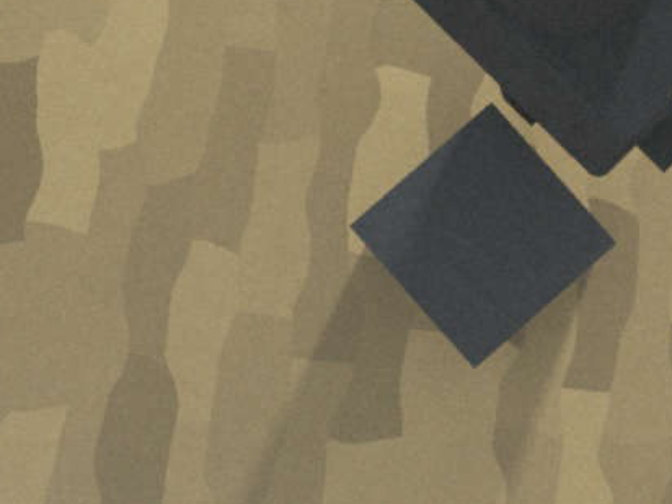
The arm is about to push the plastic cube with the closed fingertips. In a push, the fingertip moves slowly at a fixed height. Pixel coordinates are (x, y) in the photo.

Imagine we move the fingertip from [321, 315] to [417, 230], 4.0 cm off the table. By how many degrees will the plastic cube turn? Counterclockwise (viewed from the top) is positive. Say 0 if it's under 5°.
-13
